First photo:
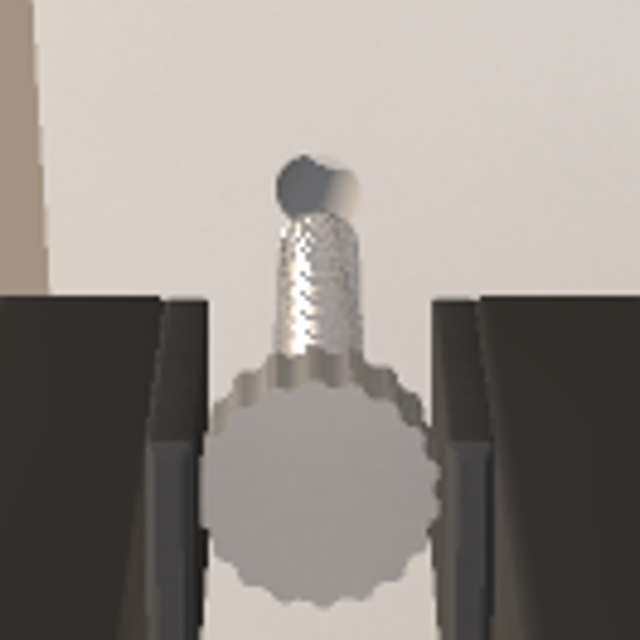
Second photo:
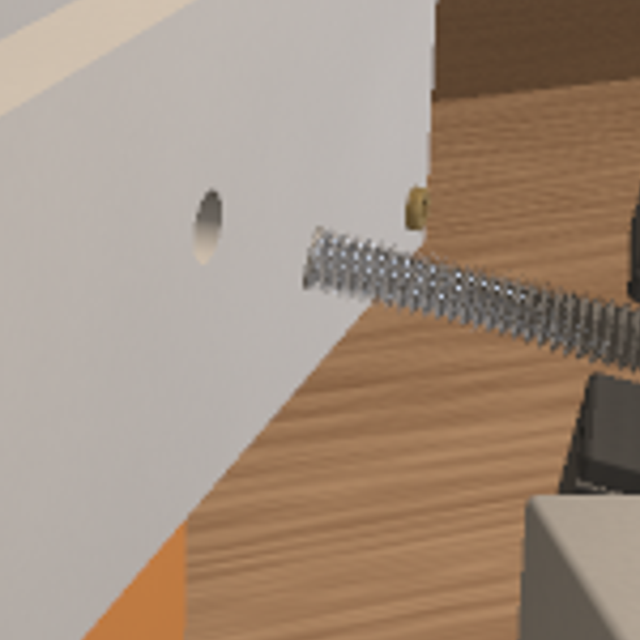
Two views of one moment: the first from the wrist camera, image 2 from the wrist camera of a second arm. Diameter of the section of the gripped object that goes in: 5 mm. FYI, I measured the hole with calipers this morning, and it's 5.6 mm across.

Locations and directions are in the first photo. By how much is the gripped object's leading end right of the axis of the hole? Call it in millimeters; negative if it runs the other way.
1
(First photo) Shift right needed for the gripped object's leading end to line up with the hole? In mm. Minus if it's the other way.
-1
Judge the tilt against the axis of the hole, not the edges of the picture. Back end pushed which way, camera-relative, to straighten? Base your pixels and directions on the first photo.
Away from the camera.
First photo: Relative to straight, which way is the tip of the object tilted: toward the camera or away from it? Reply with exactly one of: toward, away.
away
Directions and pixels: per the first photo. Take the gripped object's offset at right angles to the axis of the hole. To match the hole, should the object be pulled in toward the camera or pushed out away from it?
Pushed out
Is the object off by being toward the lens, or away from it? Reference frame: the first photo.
Toward the lens, 1 mm.
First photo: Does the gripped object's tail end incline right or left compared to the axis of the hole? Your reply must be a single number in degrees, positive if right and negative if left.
6
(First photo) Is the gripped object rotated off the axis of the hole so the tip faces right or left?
Left
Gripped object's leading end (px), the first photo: [318, 247]
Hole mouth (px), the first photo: [318, 192]
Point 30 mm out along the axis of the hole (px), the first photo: [224, 488]
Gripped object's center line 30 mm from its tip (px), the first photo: [318, 482]
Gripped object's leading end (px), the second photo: [310, 256]
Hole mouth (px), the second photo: [207, 227]
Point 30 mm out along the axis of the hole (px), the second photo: [624, 297]
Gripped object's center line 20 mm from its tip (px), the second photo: [589, 328]
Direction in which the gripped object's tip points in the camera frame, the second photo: [-0.94, -0.23, 0.25]
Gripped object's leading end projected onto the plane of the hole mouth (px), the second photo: [212, 239]
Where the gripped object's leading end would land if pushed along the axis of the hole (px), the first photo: [339, 181]
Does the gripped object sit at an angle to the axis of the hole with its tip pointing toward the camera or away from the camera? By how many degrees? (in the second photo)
Toward, 13°
